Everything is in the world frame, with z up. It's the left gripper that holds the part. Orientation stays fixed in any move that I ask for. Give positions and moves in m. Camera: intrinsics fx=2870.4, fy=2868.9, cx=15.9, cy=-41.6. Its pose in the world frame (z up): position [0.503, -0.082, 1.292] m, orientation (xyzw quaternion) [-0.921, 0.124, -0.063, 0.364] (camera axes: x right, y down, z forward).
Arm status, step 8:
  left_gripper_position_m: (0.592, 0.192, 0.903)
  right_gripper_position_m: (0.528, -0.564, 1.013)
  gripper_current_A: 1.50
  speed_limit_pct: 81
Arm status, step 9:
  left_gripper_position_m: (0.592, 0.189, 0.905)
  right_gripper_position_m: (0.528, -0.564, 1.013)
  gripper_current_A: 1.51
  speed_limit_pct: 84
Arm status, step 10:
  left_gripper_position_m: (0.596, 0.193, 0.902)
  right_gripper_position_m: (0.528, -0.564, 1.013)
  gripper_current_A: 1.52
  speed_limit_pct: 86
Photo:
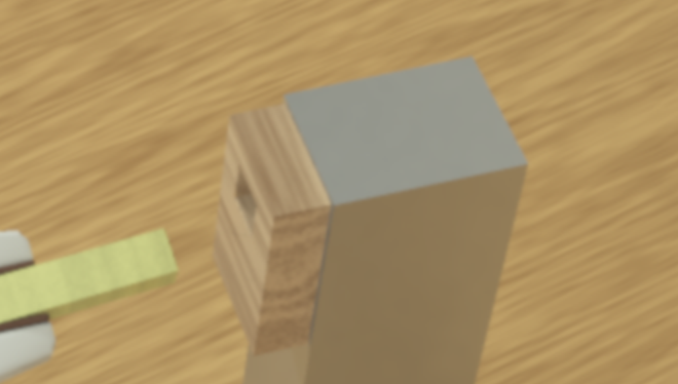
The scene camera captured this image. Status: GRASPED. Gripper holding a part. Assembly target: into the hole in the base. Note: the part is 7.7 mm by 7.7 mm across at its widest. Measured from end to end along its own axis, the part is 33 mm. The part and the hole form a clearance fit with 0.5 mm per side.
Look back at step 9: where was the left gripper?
(0.592, 0.189, 0.905)
